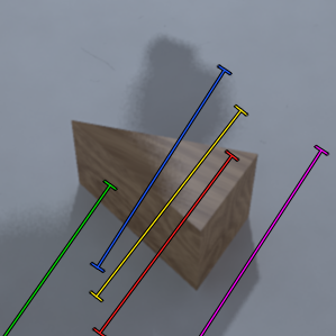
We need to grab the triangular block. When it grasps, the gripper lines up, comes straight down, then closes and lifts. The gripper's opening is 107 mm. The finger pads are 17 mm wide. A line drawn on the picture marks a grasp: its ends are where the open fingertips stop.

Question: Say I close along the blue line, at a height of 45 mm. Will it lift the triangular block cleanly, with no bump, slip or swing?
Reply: No.
